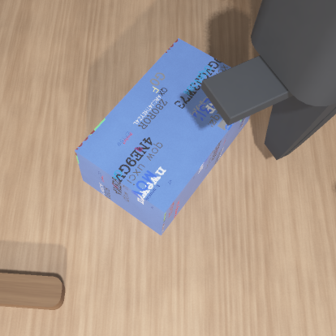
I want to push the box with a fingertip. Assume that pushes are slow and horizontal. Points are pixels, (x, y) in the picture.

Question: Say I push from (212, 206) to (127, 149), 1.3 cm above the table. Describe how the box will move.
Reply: It slides, and turns clockwise by about 45° (seen from above).

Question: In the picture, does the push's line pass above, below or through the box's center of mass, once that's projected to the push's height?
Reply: Below it

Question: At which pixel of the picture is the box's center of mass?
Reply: (169, 134)

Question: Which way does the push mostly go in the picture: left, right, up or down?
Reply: left
